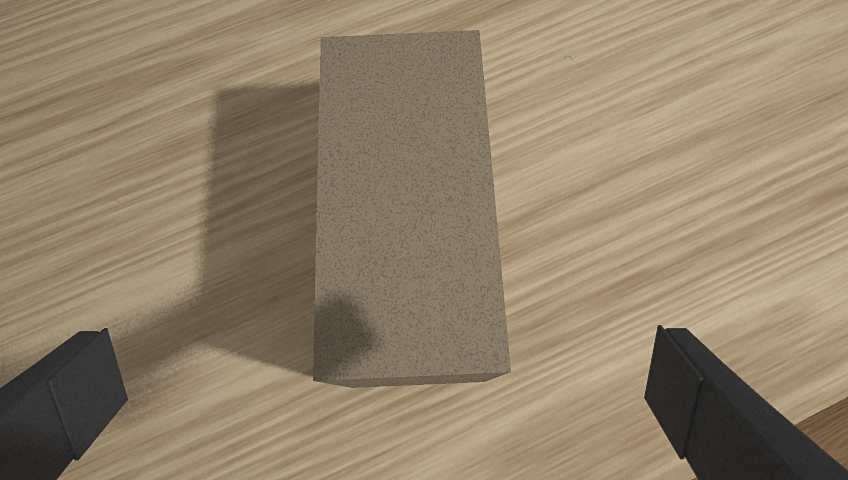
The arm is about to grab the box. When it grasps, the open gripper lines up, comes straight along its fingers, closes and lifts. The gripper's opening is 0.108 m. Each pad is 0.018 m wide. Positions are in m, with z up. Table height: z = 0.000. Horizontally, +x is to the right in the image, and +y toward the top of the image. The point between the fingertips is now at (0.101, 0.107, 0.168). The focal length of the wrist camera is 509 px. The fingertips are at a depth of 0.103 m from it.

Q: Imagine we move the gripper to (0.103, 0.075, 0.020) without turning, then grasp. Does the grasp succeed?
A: No.
